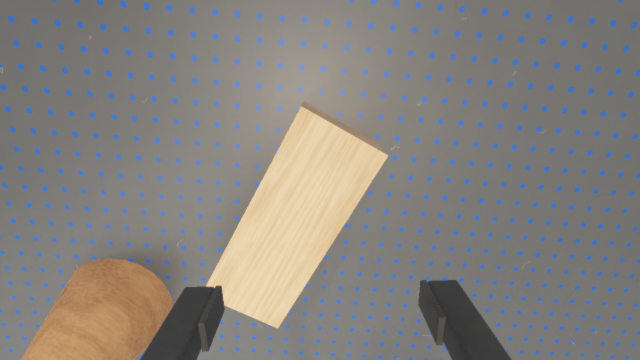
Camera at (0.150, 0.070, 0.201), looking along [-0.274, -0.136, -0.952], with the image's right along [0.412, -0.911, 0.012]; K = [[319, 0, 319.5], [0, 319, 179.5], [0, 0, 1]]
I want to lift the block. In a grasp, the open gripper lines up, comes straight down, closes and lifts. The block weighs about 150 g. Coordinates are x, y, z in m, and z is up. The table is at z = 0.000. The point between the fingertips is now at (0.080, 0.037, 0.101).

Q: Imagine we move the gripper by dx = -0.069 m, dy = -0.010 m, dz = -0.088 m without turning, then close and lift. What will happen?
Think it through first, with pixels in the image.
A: Open fingertips: (238, 295) and (343, 292)
Their height above the table: 0.013 m
Way in: clear.
The fingers overlap it by 0.026 m from their tips.
They meet a corner or a slope.
That's too steep for friction to hold.
Answer: It slips out as the fingers close.

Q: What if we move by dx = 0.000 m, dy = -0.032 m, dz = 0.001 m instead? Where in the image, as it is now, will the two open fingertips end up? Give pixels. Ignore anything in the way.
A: (301, 327) and (491, 322)

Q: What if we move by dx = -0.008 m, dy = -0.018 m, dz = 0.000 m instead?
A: (260, 329) and (448, 324)

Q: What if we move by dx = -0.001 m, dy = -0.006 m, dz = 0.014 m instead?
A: (227, 333) and (445, 327)
